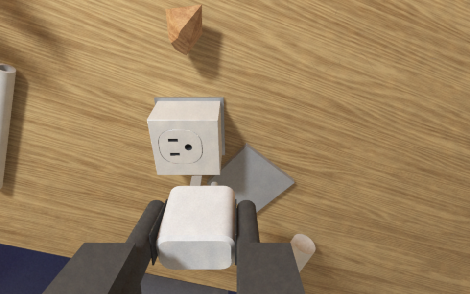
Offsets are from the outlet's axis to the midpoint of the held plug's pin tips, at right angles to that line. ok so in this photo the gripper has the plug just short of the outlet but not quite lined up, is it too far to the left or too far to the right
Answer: too far to the right
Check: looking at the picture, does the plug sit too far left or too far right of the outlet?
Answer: Too far right
